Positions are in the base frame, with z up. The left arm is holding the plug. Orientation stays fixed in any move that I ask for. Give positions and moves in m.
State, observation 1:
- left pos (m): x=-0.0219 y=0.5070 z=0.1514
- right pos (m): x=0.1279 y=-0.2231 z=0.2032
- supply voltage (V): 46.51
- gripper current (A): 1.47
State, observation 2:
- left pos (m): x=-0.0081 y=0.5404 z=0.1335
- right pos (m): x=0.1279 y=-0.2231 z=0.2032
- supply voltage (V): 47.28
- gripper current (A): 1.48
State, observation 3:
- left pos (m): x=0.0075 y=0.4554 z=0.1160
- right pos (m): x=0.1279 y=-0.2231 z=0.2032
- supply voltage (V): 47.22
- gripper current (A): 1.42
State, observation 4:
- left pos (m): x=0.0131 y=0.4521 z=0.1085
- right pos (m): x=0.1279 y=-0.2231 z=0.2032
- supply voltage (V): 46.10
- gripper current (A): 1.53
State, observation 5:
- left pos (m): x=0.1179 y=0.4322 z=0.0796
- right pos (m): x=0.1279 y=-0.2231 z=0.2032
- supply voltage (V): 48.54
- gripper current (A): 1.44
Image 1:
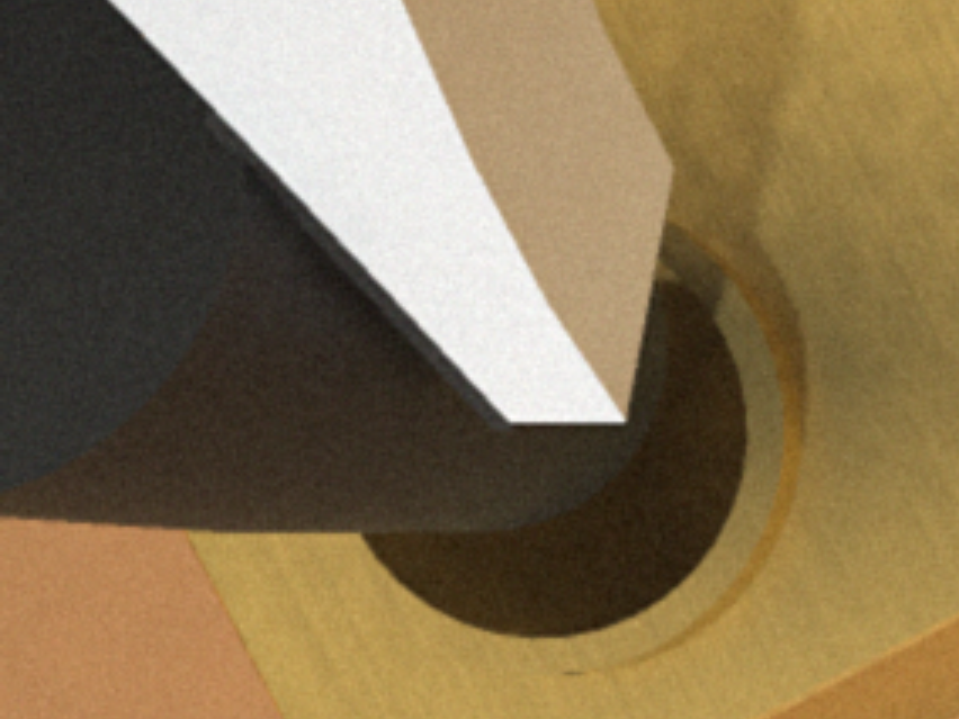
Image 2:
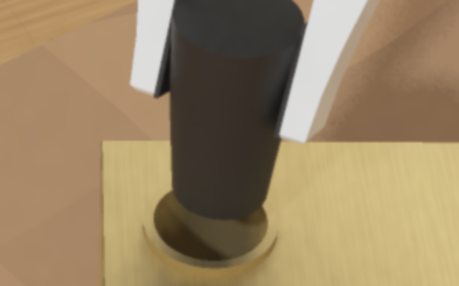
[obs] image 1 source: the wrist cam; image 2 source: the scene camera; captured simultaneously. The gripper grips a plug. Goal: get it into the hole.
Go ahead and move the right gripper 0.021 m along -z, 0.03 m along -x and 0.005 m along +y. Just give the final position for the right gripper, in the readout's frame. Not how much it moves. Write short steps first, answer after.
Now at x=0.1279 y=-0.2231 z=0.2032
Move by x=-0.0300 y=0.0050 z=-0.0210
x: 0.1279 - 0.0300 = 0.0979
y: -0.2231 + 0.0050 = -0.2181
z: 0.2032 - 0.0210 = 0.1822
Answer: x=0.0979 y=-0.2181 z=0.1822

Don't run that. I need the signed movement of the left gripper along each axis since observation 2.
x=0.1260 y=-0.1082 z=-0.0539

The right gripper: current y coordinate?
-0.2231 m

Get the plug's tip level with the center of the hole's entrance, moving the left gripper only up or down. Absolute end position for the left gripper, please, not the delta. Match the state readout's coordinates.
x=0.1179 y=0.4322 z=0.0738
